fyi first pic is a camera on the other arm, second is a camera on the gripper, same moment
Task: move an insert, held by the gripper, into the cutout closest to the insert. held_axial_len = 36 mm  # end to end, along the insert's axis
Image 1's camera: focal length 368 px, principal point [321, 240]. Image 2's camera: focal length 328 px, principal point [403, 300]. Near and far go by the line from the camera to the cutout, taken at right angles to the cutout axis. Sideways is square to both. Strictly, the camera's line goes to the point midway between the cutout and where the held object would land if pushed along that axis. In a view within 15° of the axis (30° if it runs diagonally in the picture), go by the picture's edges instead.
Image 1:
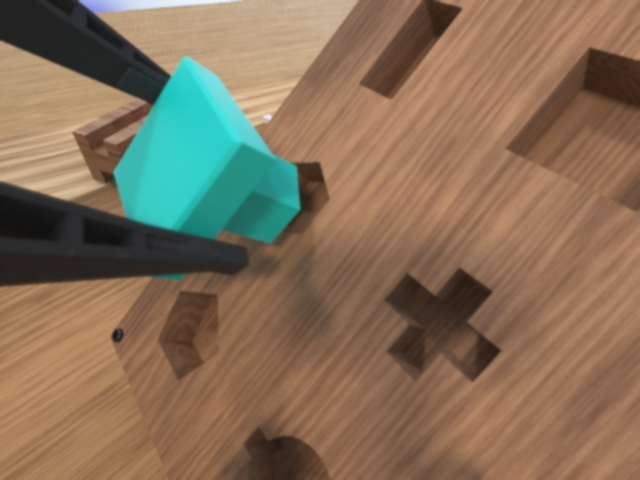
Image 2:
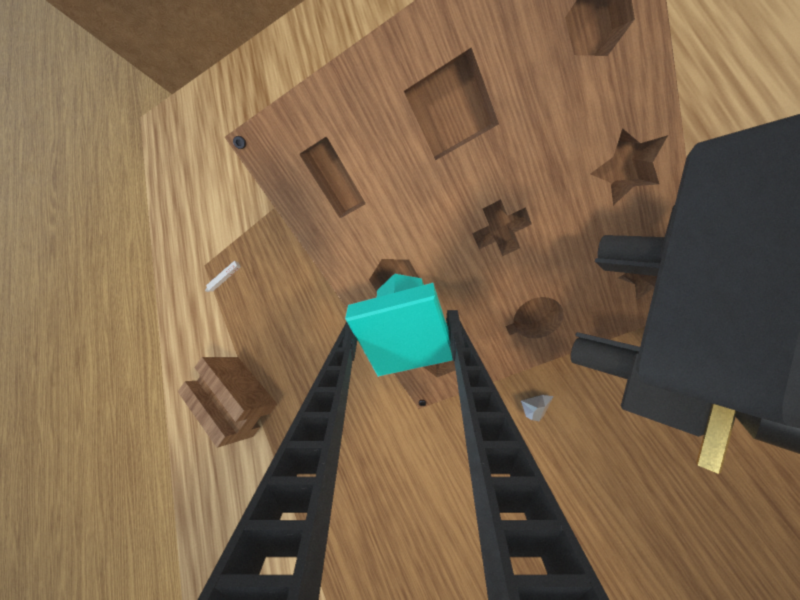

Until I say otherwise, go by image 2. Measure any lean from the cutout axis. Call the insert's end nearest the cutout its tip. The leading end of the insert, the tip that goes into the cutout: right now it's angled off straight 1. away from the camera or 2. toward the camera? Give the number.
2
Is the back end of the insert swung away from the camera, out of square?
Yes
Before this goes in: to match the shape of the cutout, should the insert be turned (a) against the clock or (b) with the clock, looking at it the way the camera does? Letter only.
a
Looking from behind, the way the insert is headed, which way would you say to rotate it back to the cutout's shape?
Counterclockwise.
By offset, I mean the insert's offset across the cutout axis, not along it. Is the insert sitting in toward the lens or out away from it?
out
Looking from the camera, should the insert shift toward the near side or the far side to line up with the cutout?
Near side
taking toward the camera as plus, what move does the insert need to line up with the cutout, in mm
+2.6 mm
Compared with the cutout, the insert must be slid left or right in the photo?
Left
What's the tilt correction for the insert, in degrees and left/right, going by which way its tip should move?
2° right
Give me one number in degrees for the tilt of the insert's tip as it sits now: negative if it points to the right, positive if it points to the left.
+2°
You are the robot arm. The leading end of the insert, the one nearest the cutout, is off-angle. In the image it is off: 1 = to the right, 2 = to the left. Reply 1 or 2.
2
